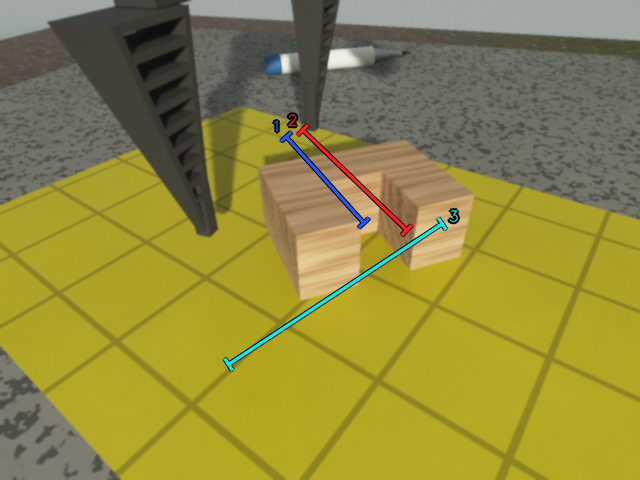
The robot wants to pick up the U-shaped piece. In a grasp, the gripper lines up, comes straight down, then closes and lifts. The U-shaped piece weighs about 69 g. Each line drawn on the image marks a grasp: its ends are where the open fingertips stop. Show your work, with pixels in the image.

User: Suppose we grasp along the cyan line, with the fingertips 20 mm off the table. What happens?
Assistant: Open fingertips: [228, 364] and [442, 223]
Way in: a finger hits the U-shaped piece at [461, 195].
Answer: A finger hits the U-shaped piece on the way in.
